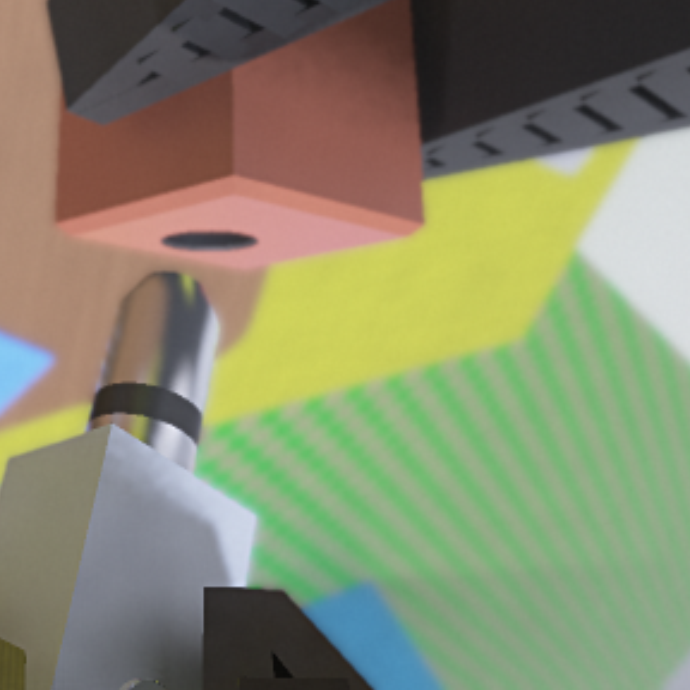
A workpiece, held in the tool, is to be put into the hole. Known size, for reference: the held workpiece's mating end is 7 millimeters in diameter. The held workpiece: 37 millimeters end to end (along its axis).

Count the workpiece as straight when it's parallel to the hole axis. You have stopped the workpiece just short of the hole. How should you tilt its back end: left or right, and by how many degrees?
Right, 10°
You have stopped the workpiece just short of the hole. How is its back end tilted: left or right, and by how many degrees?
Left, 10°
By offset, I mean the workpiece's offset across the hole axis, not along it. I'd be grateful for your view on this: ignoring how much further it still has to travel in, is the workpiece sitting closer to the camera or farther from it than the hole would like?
closer
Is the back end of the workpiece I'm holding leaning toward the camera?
Yes.
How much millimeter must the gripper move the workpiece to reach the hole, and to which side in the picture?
2.6 mm to the right
